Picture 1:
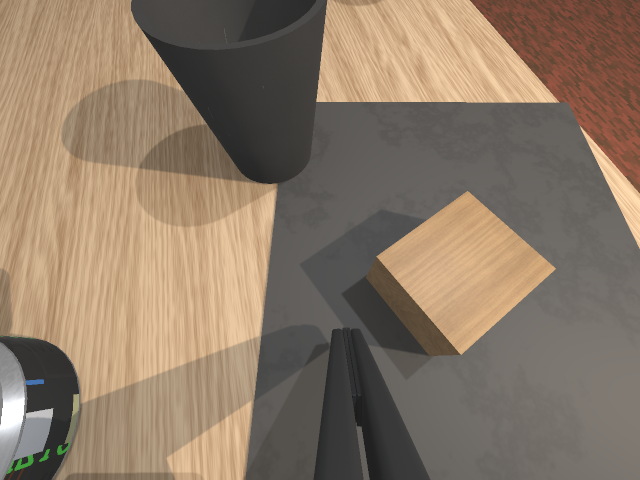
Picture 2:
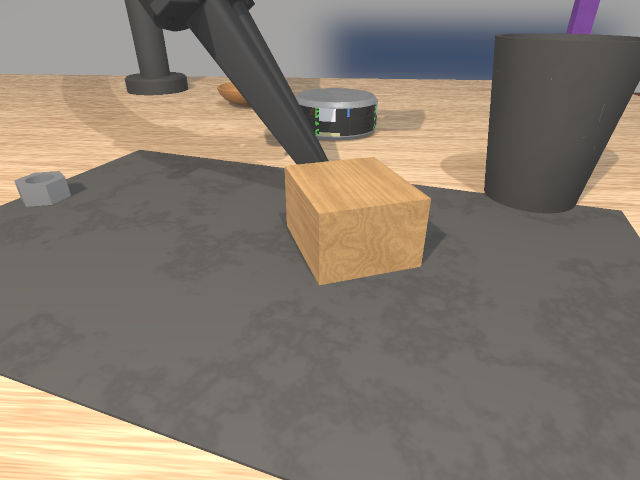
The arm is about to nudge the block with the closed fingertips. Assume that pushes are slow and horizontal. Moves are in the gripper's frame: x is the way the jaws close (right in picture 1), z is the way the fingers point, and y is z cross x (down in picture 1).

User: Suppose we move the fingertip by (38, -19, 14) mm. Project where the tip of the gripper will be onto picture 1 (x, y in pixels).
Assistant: (417, 290)

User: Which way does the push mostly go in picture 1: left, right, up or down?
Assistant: right

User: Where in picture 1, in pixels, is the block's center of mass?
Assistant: (448, 273)

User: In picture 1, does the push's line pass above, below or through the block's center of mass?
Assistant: Through it

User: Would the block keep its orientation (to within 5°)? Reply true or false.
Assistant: true
